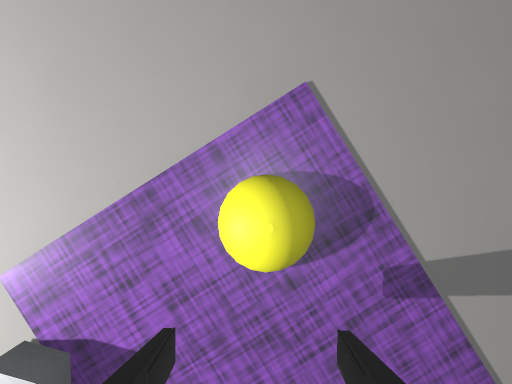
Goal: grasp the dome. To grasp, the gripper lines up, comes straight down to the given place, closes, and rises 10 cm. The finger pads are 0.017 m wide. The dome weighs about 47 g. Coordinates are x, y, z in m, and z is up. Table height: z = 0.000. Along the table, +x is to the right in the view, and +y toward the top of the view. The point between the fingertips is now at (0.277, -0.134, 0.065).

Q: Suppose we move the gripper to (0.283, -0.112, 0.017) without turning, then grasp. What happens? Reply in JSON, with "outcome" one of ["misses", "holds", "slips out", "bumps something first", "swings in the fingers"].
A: {"outcome": "slips out"}

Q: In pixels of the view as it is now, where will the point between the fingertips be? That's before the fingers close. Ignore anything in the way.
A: (265, 272)

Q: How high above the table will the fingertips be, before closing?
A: 0.017 m
